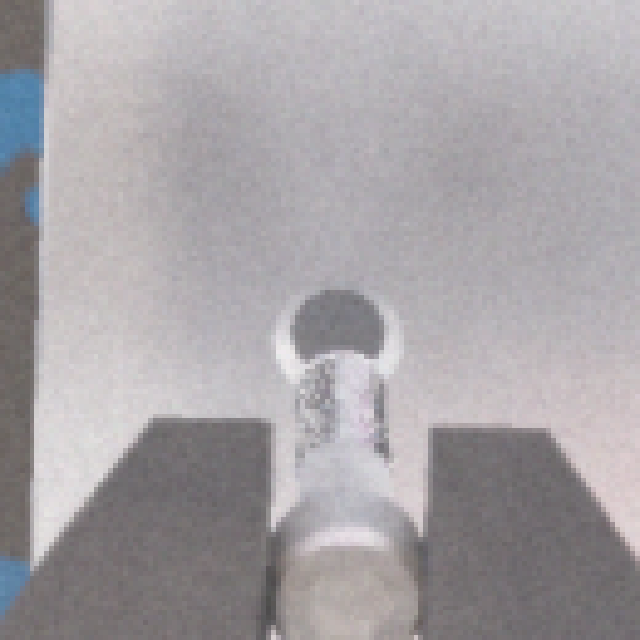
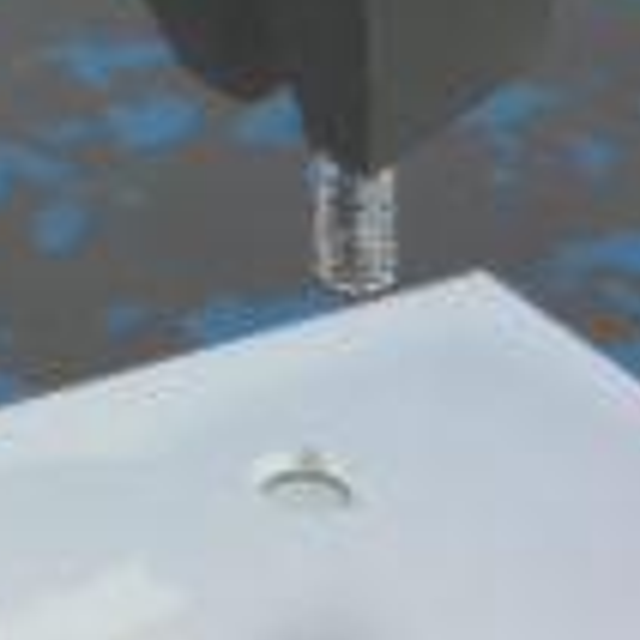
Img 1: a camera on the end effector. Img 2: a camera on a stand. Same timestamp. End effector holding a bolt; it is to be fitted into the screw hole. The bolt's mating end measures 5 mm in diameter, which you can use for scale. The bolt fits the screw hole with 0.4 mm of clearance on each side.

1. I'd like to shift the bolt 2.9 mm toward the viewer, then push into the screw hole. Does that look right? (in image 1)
Not yet. That move goes the wrong way. Tilt the bolt's rear end 4° toward the viewer, pivoting on its leading end. Move the bolt 2.9 mm away from the viewer. Then guide it straight in.
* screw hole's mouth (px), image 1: (338, 339)
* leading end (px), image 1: (341, 389)
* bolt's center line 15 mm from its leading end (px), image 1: (344, 525)
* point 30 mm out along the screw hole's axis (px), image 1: (343, 558)
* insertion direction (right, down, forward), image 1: [-0.07, -0.38, 0.92]
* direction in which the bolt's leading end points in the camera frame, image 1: [-0.07, -0.45, 0.89]
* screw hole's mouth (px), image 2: (307, 481)
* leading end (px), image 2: (356, 272)
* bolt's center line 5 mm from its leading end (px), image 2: (356, 206)
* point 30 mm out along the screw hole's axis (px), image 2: (334, 76)
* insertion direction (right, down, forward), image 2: [0.02, 0.90, 0.44]
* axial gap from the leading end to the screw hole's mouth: 15.0 mm
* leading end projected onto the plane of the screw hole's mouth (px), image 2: (342, 468)
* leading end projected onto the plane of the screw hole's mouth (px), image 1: (338, 293)
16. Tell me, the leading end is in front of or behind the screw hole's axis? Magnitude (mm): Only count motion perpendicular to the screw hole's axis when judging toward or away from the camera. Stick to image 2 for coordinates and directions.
behind, 1.9 mm
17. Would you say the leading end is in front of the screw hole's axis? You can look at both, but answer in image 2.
no
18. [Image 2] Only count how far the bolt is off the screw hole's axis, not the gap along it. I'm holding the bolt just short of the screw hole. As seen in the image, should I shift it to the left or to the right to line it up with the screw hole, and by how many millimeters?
To the left, 2.2 mm
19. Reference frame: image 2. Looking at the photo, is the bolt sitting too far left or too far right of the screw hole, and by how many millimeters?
Too far right, 2.2 mm
